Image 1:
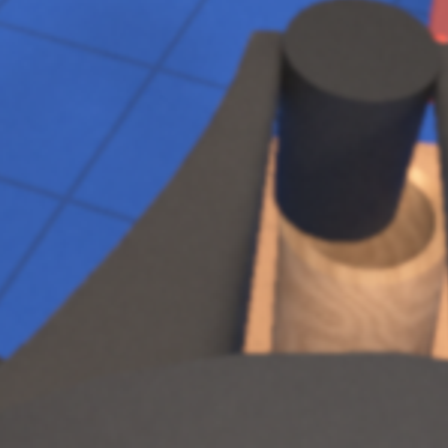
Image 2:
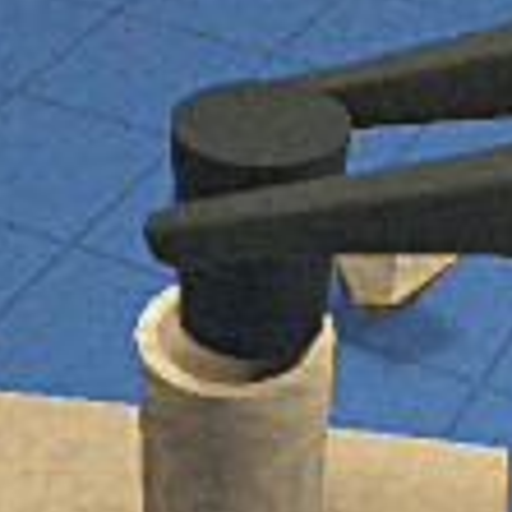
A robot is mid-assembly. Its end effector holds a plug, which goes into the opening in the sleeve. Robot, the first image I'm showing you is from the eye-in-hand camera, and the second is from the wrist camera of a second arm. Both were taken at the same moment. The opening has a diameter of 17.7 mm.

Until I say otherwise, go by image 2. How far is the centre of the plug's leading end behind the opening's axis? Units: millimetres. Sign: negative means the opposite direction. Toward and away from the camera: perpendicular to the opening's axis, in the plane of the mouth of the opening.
-4.6
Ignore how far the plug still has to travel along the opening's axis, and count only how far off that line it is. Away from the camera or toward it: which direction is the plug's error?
Toward the camera.
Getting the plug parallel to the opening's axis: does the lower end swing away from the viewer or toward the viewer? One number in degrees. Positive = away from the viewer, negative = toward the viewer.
3
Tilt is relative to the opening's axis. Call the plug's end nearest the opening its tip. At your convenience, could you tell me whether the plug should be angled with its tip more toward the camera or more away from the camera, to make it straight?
Away
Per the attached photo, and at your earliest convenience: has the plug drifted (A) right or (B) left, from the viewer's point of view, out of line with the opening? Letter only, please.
A
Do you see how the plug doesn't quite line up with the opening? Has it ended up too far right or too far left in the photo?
It's ended up too far right.
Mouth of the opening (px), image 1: [366, 215]
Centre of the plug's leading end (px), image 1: [335, 194]
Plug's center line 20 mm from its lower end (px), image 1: [357, 72]
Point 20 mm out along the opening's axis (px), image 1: [380, 98]
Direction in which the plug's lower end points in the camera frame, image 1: [-0.12, 0.82, 0.56]
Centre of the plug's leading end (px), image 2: [252, 316]
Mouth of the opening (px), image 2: [235, 332]
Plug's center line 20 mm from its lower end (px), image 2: [259, 154]
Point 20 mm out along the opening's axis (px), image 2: [239, 184]
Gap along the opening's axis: 6.0 mm
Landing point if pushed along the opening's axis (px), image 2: [250, 359]
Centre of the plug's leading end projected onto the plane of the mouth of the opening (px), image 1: [332, 228]
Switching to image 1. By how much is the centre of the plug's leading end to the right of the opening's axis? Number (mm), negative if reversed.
-4.0
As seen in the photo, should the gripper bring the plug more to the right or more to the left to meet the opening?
It should bring it more to the right.
